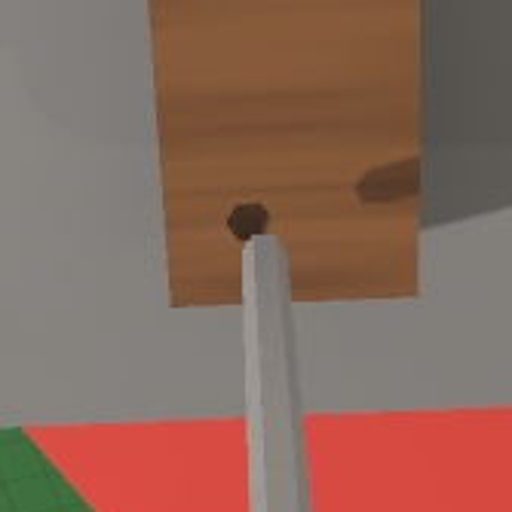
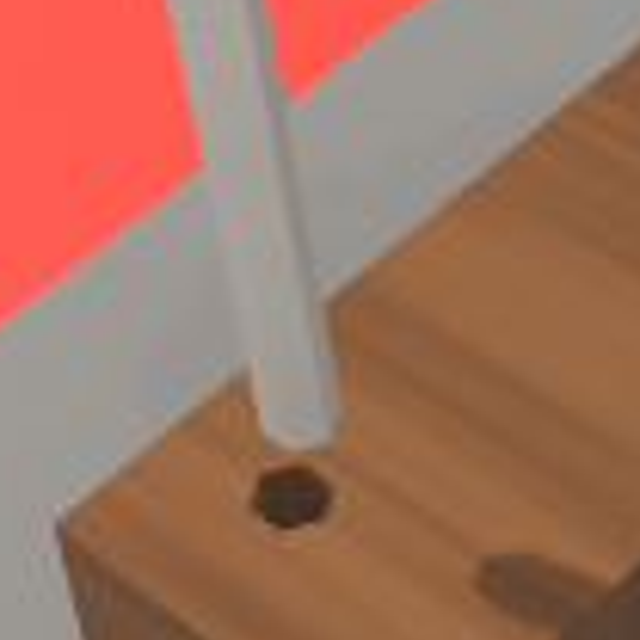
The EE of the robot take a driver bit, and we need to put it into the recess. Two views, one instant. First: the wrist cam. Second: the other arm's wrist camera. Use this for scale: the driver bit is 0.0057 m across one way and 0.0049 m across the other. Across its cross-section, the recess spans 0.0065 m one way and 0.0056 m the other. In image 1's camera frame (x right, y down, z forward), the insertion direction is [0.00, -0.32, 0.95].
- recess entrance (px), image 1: (249,222)
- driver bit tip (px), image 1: (263,250)
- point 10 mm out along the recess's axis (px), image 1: (251,260)
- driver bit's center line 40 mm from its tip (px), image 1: (278,481)
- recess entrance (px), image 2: (291,497)
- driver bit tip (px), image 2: (302,423)
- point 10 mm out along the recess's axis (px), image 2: (278,405)
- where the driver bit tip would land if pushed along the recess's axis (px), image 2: (314,503)
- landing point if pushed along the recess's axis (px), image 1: (261,217)

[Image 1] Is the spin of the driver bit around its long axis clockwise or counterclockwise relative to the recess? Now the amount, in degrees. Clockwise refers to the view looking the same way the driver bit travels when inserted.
clockwise, 3 degrees

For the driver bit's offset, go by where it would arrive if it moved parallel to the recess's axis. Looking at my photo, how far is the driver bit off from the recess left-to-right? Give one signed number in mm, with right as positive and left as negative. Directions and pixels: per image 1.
+1.6 mm

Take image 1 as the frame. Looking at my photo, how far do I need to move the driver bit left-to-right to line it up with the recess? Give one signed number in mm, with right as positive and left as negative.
-1.6 mm

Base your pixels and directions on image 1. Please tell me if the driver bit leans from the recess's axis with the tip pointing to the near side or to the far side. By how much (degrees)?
near side, 3 degrees

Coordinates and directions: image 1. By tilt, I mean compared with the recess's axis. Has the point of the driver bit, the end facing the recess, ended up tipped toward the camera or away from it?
Toward the camera
